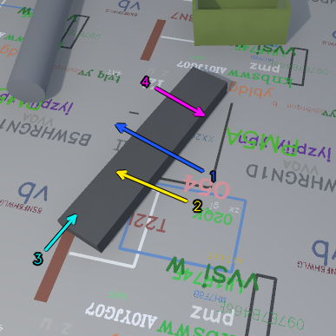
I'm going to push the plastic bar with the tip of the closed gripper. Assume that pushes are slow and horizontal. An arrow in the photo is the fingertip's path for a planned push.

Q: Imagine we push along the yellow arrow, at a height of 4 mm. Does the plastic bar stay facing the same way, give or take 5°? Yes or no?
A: No
